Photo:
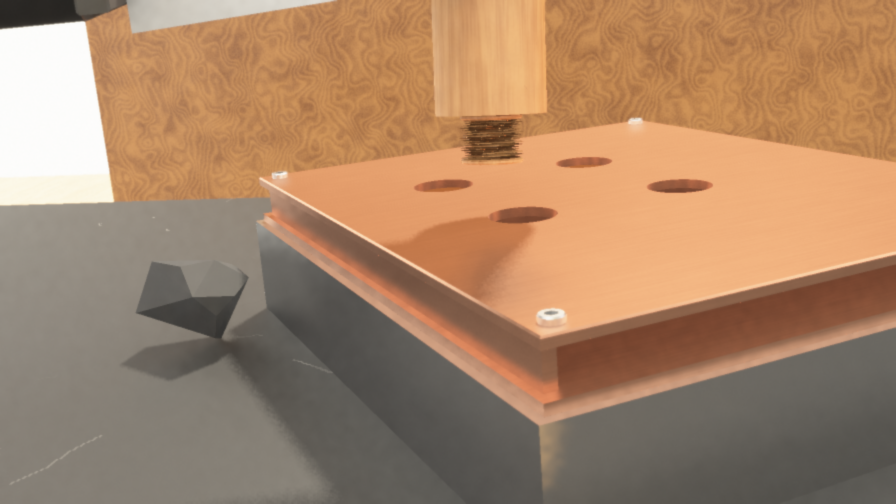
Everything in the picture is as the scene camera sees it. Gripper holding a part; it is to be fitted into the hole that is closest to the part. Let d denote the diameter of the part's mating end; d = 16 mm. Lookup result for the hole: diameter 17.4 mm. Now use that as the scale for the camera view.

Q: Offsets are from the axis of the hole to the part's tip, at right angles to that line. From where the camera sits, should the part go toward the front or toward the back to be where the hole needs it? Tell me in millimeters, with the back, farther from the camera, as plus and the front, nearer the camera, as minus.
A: -2.7 mm
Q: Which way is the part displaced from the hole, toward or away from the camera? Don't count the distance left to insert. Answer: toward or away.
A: away
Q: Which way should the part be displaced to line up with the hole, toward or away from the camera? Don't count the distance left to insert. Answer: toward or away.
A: toward
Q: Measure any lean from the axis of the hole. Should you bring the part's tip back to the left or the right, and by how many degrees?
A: The right, 2°
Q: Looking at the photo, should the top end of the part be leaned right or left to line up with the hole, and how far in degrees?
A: Left, 2°
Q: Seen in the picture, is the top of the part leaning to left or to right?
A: right
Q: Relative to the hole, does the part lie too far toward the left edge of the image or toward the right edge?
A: It lies too far toward the left edge.
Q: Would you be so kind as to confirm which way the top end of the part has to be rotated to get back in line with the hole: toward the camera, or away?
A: Toward
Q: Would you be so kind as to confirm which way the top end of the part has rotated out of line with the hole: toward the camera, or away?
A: Away
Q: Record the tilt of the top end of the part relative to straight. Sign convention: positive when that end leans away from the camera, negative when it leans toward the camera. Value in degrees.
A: 7°
